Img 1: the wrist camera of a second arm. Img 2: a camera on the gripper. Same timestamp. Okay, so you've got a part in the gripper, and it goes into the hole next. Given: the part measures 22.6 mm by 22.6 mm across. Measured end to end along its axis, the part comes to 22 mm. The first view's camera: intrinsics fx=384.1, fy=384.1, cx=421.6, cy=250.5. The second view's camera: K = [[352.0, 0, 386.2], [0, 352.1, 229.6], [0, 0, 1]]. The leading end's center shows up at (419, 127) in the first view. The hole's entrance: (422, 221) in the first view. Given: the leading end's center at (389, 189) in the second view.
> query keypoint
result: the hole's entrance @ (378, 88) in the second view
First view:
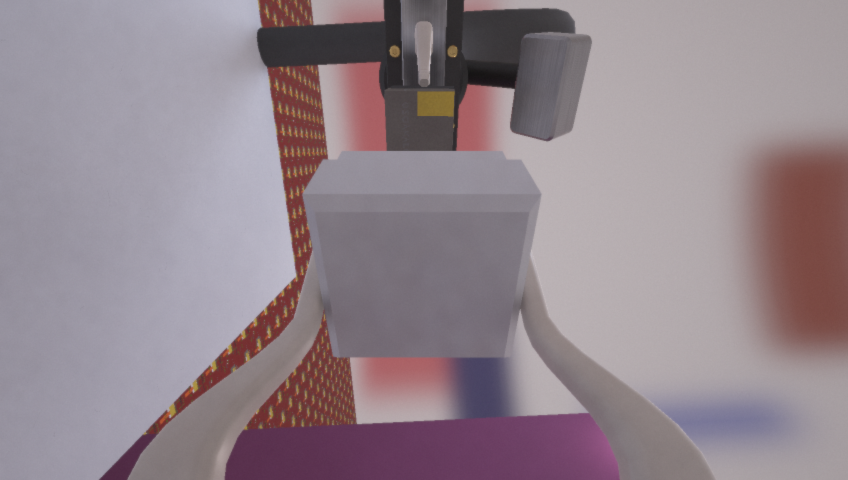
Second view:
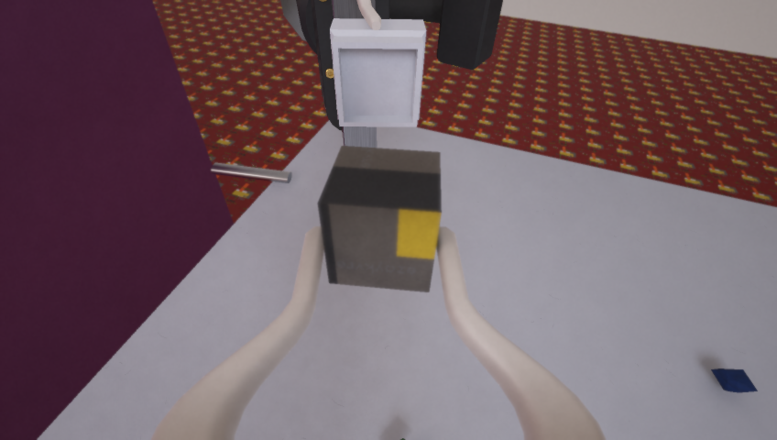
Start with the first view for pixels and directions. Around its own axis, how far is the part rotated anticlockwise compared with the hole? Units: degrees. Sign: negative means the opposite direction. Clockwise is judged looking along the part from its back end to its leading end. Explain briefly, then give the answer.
Across its leading end, its midline runs from (385, 127) to (453, 128)
Matched to the hole, that would run from (385, 127) to (453, 128)
So it's rolled about 0°
So: 0
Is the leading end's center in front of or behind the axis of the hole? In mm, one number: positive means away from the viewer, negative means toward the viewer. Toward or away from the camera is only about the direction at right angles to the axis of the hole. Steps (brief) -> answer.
The first view: leading end at (419, 127), hole at (422, 221)
The second view: leading end at (389, 189), hole at (378, 88)
Let g be the gap along the axis, d the offset away from the first view's camera, and s the offset to the right in the first view
s ≈ -0.9 mm
In the first view it looks 31.1 mm out along the axis: 0.49 g - 0.87 d - 0.01 s = 31.1
In the second view it looks 3.2 mm across the axis (right is positive): -1.0 d - 0.03 s = 3.2
Solving: g = 57.8 mm, d = -3.2 mm
So: -3.2
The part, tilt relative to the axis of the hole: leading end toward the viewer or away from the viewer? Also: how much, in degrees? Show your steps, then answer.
Leading end at (419, 127)
20 mm back along its center line: (422, 118)
If it were straight, that would be at (419, 112)
The difference has a component of 6.1 px away from the viewer
At about 2.72 px/mm, that's 6.1 / 2.72 = 2.2 mm
Its back end leans asin(2.2 / 20) = 6° that way, so its leading end points toward the viewer
So: toward, 6°
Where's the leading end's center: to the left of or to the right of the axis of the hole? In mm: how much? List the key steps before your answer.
Leading end at (419, 127), hole at (422, 221)
Gap along the axis ≈ 57.8 mm
Pushed straight in, it lands at (417, 207)
Its miss has a component of 4.5 px to the left
Scale that way ≈ 4.75 px/mm
Offset = 4.5 / 4.75 = 0.9 mm
So: left, 0.9 mm
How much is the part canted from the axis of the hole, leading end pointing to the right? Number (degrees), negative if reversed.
-3
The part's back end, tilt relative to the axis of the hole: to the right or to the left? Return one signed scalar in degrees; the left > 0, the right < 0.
-3
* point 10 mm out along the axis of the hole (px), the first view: (422, 200)
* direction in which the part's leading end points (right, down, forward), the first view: [-0.06, 0.46, -0.89]
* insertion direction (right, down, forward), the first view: [0.00, 0.56, -0.83]
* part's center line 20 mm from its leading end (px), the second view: (380, 244)
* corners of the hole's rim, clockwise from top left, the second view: (338, 48), (417, 49), (412, 122), (343, 122)
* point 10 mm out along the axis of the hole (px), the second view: (377, 100)
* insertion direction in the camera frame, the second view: [-0.01, -0.71, 0.71]
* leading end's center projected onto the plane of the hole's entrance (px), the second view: (386, 90)
